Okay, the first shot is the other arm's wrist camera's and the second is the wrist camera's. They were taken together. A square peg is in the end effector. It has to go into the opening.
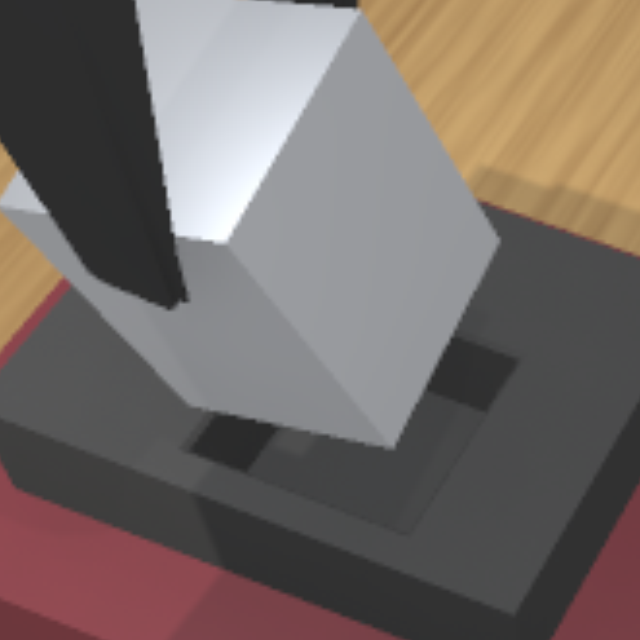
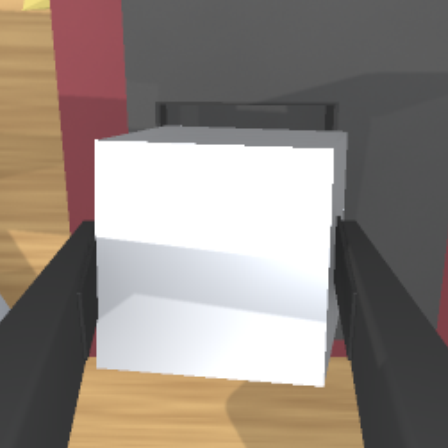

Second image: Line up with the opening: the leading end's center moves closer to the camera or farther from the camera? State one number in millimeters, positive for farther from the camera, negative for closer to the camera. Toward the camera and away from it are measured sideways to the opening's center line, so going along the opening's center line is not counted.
-0.3
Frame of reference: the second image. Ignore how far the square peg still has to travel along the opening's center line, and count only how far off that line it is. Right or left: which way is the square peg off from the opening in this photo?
It's off to the right.
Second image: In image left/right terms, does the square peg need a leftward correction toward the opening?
Yes
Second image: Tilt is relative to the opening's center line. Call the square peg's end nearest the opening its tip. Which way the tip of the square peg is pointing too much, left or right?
It points too much to the right.
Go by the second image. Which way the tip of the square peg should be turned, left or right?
It should be turned to the left.
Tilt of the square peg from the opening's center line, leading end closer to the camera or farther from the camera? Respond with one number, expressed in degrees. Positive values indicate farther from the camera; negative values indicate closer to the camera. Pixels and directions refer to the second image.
15.8
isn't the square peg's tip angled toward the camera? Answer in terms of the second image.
no
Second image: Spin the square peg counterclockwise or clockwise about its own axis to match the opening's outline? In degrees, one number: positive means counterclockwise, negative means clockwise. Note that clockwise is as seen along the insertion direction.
-0.2
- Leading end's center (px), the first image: (344, 323)
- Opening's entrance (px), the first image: (356, 400)
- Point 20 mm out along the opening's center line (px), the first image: (337, 322)
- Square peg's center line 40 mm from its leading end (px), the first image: (214, 154)
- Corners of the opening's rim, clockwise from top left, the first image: (311, 280), (518, 355), (406, 530), (187, 447)
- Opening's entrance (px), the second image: (246, 187)
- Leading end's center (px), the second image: (252, 219)
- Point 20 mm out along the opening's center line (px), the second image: (247, 220)
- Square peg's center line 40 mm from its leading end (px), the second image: (219, 253)
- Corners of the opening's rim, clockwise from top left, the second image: (159, 106), (334, 106), (326, 262), (164, 262)
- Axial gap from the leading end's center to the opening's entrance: 18.6 mm
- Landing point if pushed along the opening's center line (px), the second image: (251, 188)
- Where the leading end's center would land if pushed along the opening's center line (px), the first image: (361, 395)
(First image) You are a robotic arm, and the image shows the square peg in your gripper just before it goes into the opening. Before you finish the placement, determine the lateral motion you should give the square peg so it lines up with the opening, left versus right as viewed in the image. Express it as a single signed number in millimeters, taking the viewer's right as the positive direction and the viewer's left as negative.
-1.0 mm
